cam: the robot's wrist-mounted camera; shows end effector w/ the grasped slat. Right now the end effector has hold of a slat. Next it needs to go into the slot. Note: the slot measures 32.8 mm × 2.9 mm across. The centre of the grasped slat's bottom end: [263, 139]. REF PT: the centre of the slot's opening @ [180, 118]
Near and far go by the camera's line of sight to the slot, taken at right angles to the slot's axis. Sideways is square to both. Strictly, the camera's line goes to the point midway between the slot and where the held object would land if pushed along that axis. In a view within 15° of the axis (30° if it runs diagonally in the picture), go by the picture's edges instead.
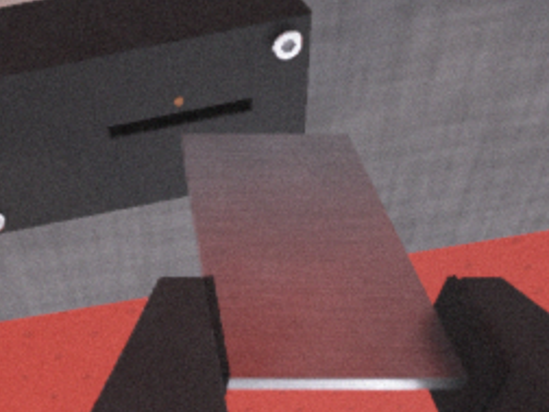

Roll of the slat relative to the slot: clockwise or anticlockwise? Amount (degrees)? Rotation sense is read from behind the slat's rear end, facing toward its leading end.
Clockwise, 9 degrees

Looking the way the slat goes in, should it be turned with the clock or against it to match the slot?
Against it

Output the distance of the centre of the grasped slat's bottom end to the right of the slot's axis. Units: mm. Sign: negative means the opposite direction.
13.6

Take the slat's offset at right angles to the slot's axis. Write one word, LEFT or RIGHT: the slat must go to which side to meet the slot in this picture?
LEFT

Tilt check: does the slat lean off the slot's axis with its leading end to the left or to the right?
Right

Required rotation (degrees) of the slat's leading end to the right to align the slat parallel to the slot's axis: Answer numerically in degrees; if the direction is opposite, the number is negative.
-6
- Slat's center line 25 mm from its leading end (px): [289, 219]
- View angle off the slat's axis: 34 degrees
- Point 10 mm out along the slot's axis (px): [189, 141]

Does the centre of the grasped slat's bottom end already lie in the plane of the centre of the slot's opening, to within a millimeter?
No
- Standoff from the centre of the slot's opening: 22.3 mm
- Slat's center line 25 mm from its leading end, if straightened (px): [307, 216]
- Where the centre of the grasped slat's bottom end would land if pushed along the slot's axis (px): [234, 86]
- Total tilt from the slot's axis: 7 degrees
